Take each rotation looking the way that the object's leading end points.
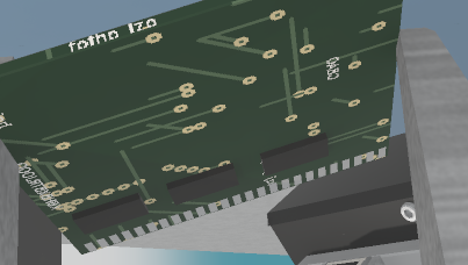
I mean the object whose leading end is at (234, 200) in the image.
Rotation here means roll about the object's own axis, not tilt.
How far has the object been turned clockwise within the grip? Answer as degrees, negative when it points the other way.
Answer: -14

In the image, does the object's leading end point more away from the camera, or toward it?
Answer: away

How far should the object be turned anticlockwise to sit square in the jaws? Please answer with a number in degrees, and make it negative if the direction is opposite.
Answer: -14
